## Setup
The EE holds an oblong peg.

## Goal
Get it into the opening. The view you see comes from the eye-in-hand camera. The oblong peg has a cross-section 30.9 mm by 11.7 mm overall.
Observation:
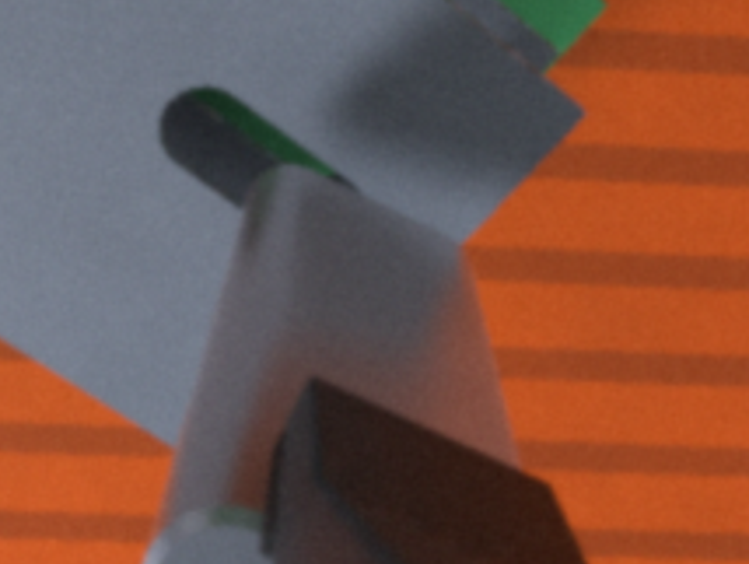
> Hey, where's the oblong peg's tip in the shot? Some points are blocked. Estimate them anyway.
[358, 240]

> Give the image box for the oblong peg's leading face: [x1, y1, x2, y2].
[252, 172, 463, 305]

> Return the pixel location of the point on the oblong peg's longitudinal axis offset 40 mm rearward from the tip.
[359, 353]

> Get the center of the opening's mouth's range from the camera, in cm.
19.5 cm

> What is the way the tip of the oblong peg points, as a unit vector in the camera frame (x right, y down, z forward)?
[0.00, -0.30, 0.95]

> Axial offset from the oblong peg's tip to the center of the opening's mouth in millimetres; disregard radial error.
10.7 mm

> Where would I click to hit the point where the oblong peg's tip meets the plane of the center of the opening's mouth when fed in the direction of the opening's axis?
[355, 203]

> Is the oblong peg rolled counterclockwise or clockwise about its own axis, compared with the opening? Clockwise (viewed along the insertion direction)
counterclockwise

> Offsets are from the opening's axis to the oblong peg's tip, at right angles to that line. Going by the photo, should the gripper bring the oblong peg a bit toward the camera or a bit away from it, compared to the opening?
A bit toward the camera, 4.5 mm.

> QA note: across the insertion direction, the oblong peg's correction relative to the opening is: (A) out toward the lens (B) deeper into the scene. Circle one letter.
A

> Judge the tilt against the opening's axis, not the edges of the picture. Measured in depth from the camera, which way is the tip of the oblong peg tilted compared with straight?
Away from the camera

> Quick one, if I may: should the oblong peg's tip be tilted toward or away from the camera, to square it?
Toward

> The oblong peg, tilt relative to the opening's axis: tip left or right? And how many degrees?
right, 2°
